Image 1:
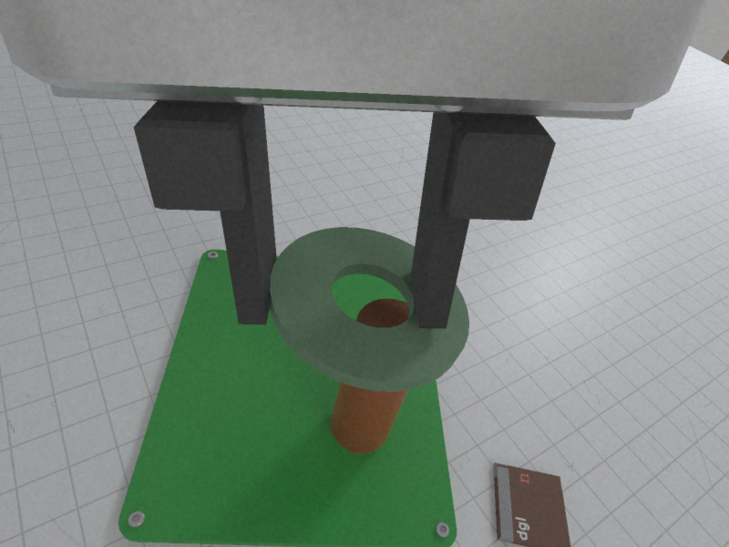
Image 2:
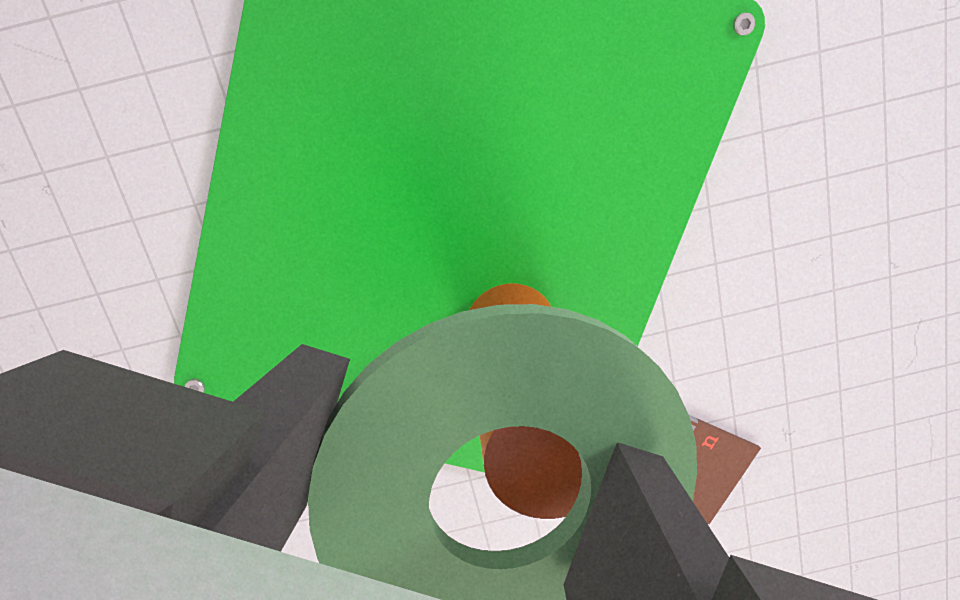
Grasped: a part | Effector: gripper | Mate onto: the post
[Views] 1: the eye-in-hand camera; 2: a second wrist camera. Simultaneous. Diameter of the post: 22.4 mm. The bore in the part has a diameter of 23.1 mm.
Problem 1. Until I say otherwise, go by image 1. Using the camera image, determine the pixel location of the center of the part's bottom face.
(369, 303)
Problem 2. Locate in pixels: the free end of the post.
(393, 327)
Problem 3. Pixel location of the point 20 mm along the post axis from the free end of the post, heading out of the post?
(410, 281)
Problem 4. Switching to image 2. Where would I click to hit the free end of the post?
(553, 460)
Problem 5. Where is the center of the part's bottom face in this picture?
(505, 483)
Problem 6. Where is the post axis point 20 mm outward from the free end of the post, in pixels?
(579, 542)
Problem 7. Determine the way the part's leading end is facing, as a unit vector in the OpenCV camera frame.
[-0.17, -0.31, 0.94]
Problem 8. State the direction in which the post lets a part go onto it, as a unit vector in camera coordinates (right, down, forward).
[-0.07, -0.31, 0.95]
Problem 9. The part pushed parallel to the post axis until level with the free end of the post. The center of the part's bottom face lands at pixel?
(499, 448)
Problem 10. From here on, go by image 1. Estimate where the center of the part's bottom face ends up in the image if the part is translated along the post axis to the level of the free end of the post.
(363, 325)
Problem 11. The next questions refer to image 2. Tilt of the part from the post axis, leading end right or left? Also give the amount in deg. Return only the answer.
6° left
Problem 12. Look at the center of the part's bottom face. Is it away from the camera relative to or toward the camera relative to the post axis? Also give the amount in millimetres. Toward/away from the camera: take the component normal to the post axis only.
4.4 mm toward
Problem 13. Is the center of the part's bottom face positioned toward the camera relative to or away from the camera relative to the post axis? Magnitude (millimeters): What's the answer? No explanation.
4.4 mm toward
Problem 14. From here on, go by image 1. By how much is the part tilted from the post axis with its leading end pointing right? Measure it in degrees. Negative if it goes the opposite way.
-5
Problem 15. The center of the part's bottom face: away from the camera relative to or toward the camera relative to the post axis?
toward
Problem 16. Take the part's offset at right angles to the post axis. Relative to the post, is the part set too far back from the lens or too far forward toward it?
Too far forward toward the lens, 2.7 mm.
